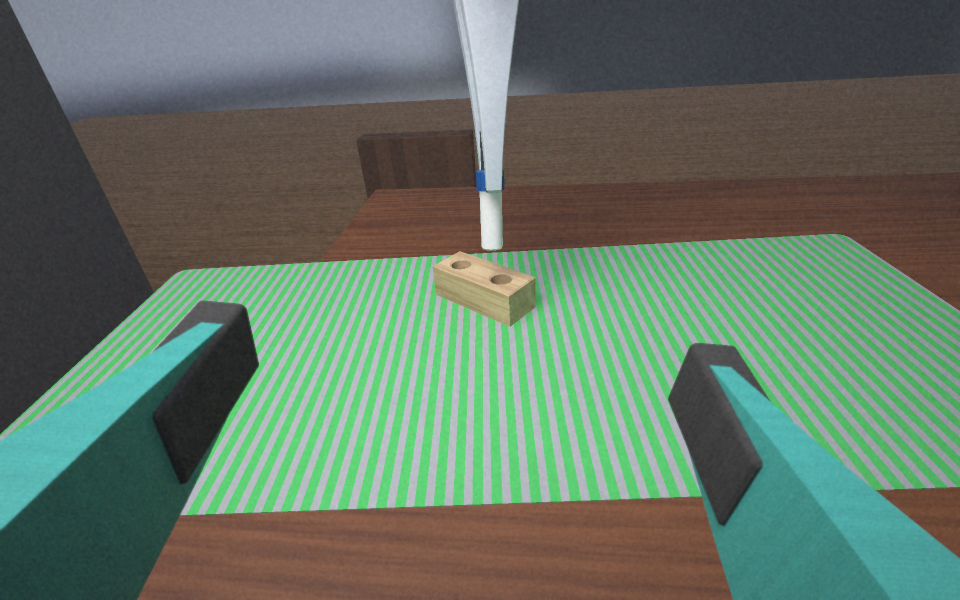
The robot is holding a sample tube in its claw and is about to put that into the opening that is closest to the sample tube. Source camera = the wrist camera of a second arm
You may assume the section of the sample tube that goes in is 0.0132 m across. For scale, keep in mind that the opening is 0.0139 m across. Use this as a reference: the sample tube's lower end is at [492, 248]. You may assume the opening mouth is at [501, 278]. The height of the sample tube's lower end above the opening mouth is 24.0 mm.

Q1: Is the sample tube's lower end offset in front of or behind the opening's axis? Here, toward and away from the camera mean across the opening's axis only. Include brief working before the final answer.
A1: Lower end at [492, 248], opening at [501, 278]
Gap along the axis ≈ 24.0 mm
Pushed straight in, it lands at [494, 281]
Its miss has a component of 2.5 px toward the viewer
Scale that way ≈ 0.77 px/mm
Offset = 2.5 / 0.77 = 3.2 mm
Answer: In front
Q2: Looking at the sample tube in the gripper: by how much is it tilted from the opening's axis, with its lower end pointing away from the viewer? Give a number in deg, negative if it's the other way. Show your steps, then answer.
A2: If it were straight, the sample tube would be seen about 64° from end-on
It's seen about 75° from end-on
Its upper end leans 75 - 64 = 11° away from the viewer, so its lower end points toward the viewer
Answer: -11
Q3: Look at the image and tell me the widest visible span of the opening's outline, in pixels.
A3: 21 px
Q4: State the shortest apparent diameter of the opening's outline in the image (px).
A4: 11 px
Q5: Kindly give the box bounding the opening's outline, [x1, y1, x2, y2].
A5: [490, 273, 511, 283]
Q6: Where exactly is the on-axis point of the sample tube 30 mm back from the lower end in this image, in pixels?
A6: [490, 199]
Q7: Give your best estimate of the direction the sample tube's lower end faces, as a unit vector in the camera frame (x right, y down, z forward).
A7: [0.04, 0.93, 0.36]
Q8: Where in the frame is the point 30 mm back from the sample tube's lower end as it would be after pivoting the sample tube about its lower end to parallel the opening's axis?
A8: [489, 202]
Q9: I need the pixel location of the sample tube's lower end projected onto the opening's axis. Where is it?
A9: [499, 245]
